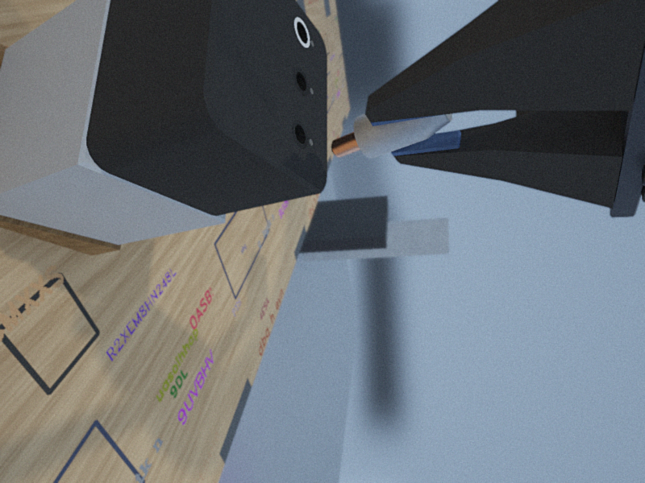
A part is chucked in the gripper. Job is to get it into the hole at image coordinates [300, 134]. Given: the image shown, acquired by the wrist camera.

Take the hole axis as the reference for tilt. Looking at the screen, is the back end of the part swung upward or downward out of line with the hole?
upward
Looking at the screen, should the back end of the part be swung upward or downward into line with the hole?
downward
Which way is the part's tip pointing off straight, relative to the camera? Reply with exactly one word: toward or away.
away
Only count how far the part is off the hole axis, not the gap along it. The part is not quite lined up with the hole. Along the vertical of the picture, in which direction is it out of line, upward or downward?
Downward
